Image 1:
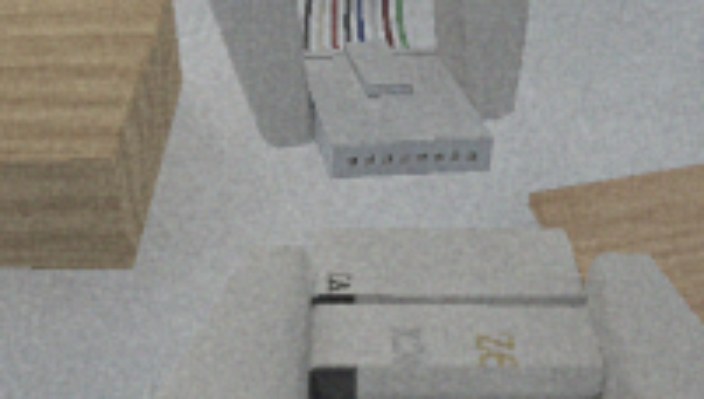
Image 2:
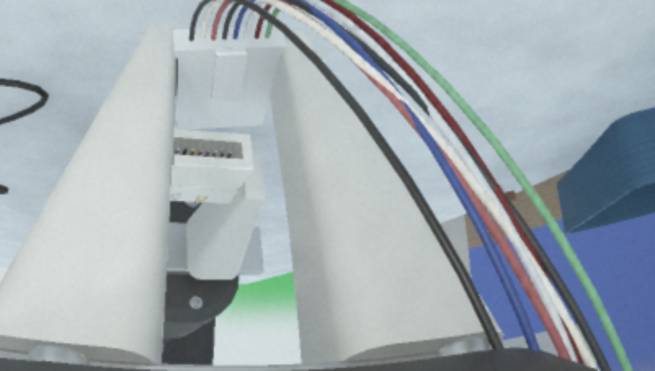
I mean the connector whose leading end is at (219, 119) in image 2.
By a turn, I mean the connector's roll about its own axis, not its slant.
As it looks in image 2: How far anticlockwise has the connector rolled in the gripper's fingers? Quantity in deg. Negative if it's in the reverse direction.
5

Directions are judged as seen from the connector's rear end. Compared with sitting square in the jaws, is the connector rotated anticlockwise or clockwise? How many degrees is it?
Anticlockwise, 5°

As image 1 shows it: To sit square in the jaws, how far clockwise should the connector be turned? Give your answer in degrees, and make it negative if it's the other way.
-5
